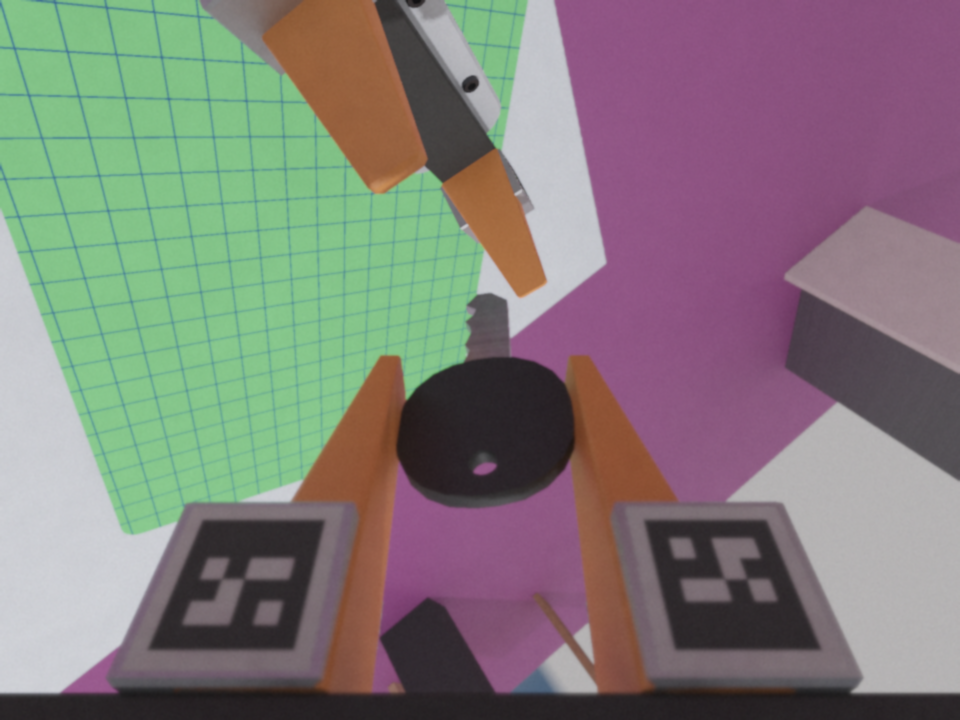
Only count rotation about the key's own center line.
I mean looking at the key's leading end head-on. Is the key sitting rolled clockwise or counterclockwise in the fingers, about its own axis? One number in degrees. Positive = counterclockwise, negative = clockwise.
-10

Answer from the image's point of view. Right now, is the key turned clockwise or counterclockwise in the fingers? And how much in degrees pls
counterclockwise, 10°
